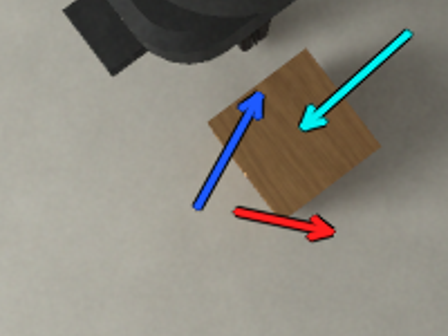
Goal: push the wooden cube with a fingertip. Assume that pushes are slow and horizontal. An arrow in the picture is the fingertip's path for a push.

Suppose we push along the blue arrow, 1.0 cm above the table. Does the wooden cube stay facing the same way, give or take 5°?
No.
